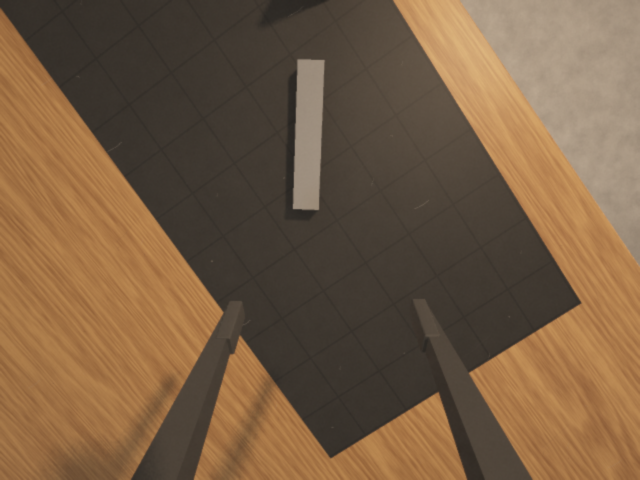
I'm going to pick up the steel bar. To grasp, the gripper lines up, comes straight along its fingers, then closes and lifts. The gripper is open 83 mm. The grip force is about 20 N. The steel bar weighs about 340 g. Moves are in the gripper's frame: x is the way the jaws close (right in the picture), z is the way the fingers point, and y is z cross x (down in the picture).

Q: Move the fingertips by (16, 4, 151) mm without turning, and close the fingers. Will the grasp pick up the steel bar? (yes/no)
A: no

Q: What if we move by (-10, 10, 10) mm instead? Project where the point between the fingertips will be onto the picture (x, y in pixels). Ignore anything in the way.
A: (308, 307)

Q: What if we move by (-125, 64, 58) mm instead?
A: (164, 319)
